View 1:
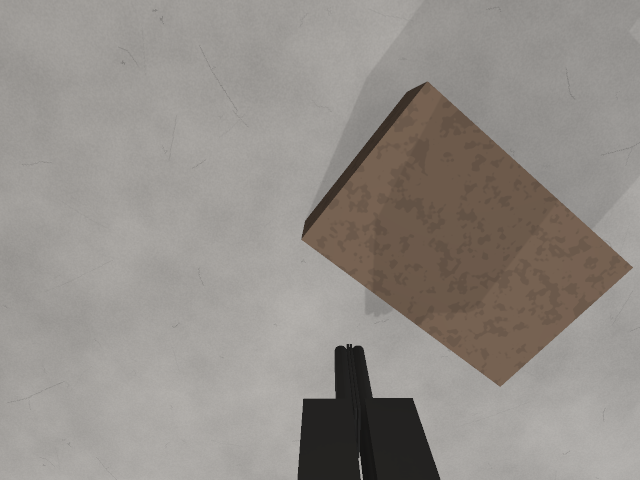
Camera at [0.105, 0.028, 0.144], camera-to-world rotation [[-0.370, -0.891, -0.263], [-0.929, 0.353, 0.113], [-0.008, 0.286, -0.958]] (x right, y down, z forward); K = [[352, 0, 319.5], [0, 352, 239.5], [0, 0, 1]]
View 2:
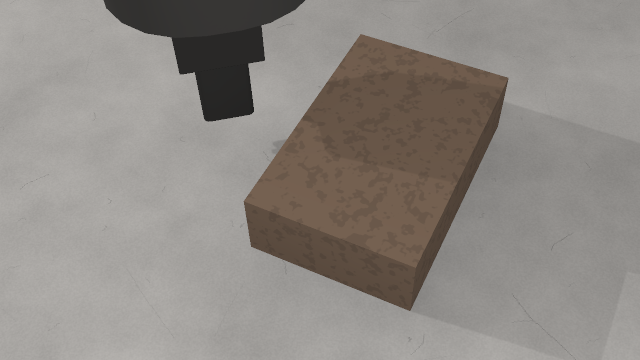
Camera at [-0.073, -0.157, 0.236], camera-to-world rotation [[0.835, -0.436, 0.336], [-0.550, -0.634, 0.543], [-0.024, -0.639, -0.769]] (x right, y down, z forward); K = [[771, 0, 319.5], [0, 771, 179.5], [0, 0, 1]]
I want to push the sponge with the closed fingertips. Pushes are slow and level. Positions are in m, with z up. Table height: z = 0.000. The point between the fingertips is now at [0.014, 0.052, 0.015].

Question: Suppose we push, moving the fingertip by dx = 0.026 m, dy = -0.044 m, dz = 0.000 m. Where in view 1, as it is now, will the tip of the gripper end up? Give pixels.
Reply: [429, 276]

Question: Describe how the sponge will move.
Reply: It slides along with almost no turn.

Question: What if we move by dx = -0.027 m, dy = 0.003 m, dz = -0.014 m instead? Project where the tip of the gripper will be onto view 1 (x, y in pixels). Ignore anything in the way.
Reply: [360, 392]

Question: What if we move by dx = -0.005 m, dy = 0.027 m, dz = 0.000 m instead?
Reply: [295, 391]

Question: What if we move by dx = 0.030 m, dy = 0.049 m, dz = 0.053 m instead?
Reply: [159, 454]

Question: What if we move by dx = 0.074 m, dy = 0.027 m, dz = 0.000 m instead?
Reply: [215, 231]

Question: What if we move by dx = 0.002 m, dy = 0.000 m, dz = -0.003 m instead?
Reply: [346, 355]
